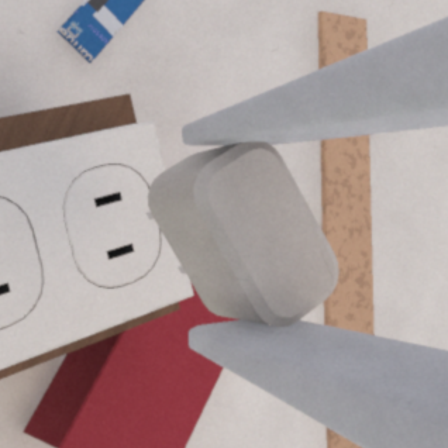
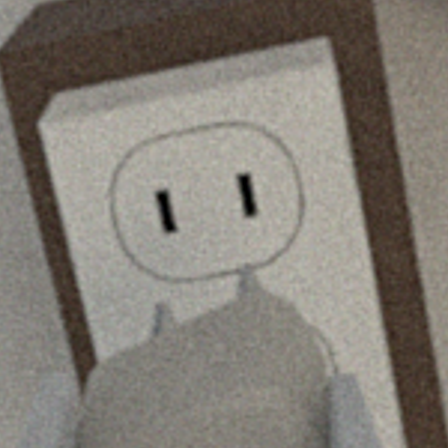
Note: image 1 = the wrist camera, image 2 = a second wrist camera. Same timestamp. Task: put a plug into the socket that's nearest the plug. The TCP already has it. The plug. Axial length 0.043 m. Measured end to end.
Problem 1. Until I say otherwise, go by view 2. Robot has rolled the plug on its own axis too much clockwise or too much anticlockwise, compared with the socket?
anticlockwise
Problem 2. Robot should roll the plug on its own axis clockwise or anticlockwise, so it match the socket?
clockwise
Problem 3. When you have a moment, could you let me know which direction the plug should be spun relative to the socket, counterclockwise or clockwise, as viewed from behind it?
Clockwise
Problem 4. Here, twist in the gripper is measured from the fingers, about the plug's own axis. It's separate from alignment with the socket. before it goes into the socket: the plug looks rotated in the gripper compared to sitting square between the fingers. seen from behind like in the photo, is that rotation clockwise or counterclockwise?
counterclockwise
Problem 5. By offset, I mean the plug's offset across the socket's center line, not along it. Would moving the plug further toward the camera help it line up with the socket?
Yes
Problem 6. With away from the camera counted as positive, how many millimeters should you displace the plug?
-4.2 mm
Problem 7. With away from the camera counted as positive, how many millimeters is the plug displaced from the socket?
4.2 mm
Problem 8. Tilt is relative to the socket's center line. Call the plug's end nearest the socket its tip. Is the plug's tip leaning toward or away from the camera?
It's leaning toward the camera.
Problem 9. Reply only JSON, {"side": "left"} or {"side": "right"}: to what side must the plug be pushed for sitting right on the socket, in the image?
{"side": "left"}
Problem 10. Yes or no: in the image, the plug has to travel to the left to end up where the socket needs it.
Yes
